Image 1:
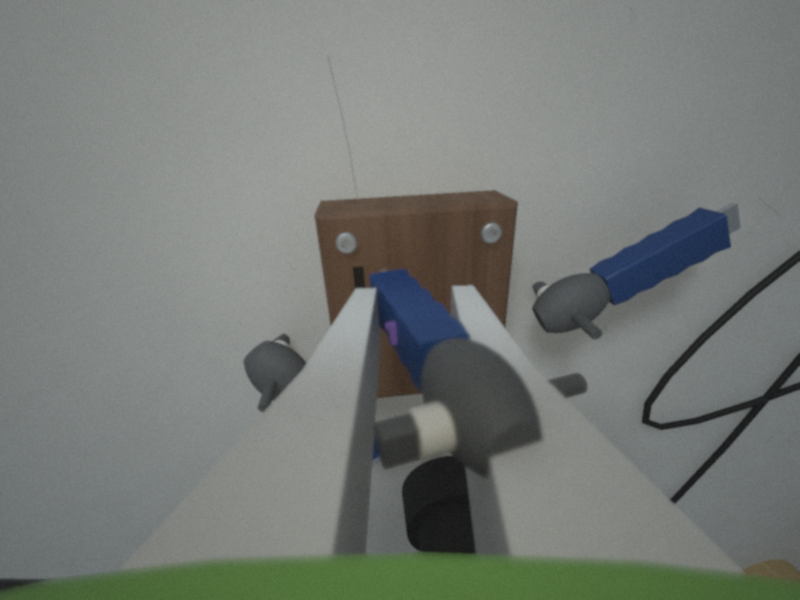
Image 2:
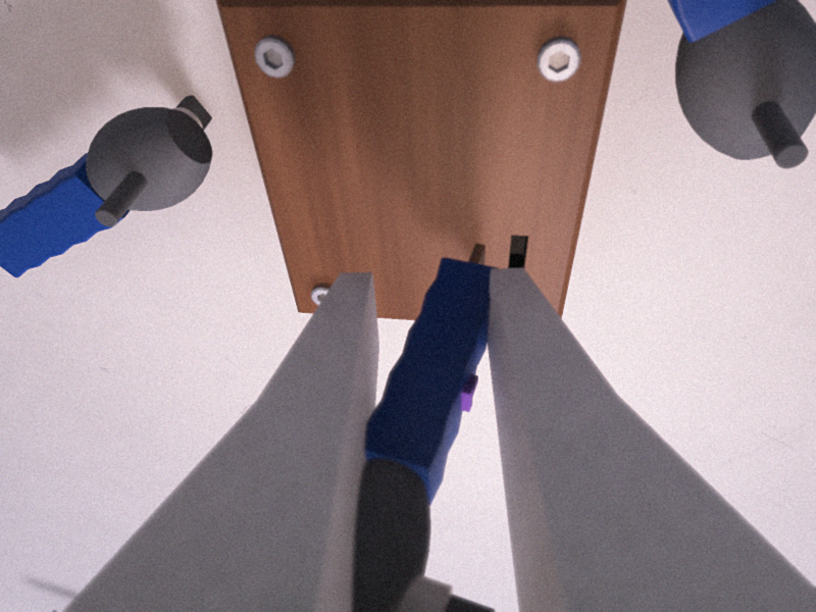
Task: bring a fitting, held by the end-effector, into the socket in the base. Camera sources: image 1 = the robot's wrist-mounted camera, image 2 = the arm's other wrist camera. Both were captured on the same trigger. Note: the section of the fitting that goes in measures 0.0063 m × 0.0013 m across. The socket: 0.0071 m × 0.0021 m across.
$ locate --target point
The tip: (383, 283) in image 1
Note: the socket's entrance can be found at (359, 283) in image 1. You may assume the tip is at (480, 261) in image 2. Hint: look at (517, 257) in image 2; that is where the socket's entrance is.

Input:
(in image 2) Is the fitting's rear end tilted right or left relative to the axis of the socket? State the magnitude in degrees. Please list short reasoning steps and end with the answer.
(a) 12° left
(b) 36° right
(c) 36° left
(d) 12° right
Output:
Tip at (480, 261)
30 mm back along its center line: (399, 467)
If it were straight, that would be at (463, 475)
The difference has a component of 65.0 px left
At about 10.6 px/mm, that's 65.0 / 10.6 = 6.1 mm
Its rear end leans asin(6.1 / 30) = 12° that way, so its tip points right
So: a
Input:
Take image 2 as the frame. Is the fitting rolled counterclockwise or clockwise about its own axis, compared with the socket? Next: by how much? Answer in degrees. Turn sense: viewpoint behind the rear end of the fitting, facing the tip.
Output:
0°
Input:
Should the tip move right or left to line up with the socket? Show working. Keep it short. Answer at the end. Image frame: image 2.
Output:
Tip at (480, 261), socket at (517, 257)
Gap along the axis ≈ 1.3 mm
Pushed straight in, it lands at (480, 255)
Its miss has a component of 36.9 px left
Scale that way ≈ 7.83 px/mm
Offset = 36.9 / 7.83 = 4.7 mm
So: Right
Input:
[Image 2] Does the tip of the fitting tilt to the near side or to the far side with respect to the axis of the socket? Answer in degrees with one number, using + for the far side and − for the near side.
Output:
-1
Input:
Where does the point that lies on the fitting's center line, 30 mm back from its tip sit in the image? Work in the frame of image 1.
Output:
(442, 360)
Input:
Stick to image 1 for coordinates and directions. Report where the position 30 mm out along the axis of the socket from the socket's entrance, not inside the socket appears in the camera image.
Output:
(360, 370)
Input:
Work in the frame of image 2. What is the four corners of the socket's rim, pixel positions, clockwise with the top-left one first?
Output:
(511, 235), (528, 235), (523, 278), (507, 277)
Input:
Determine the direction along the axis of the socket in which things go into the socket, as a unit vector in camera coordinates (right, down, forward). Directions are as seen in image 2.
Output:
[0.14, -0.71, 0.69]
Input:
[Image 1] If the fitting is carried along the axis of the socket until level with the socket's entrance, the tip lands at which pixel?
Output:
(382, 281)
